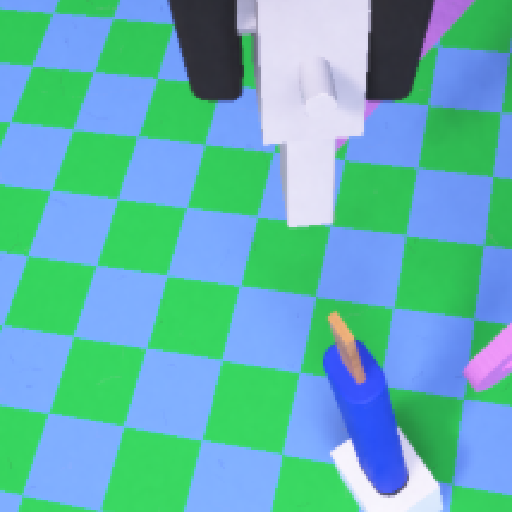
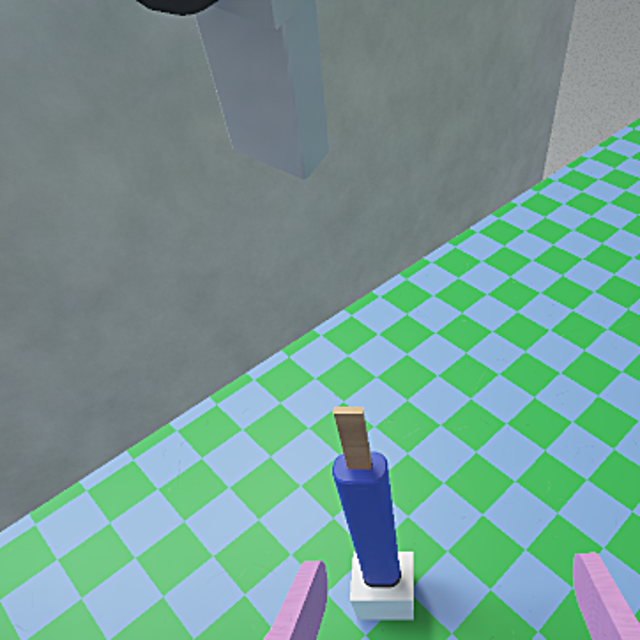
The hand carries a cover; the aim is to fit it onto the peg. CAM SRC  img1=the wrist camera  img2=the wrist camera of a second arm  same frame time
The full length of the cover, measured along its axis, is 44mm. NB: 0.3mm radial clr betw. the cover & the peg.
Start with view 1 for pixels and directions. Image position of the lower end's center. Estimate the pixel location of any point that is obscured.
[305, 196]

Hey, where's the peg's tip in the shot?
[340, 327]

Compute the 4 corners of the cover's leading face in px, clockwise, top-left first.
[279, 169], [323, 165], [333, 224], [287, 228]

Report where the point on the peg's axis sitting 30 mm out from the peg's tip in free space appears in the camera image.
[321, 262]

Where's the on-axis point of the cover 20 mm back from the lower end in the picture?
[306, 100]

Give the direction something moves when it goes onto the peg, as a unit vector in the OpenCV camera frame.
[0.14, 0.53, 0.84]

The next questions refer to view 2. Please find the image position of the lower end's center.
[281, 151]

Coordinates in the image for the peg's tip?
[348, 409]

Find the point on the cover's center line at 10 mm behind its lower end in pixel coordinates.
[267, 75]

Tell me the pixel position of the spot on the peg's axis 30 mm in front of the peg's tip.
[327, 306]

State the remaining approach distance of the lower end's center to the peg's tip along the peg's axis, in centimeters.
5.69 cm

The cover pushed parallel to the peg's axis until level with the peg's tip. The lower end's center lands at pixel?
[340, 410]

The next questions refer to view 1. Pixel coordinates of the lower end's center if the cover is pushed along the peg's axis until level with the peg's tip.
[346, 334]

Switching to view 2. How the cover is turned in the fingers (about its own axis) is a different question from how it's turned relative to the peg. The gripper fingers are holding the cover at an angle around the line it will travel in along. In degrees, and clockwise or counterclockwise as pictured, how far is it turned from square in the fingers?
7 degrees, counterclockwise

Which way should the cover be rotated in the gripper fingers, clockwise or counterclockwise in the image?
Clockwise

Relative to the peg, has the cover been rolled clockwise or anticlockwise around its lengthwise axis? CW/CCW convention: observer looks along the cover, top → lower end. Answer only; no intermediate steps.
clockwise

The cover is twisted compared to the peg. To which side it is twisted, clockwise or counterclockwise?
Clockwise

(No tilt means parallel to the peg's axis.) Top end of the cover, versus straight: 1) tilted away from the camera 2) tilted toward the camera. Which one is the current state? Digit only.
2

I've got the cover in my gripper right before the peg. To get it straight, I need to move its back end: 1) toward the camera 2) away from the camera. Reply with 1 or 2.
2

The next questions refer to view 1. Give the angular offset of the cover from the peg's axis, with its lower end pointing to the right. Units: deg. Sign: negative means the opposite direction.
-11

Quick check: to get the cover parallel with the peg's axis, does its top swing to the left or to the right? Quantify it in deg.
11° left
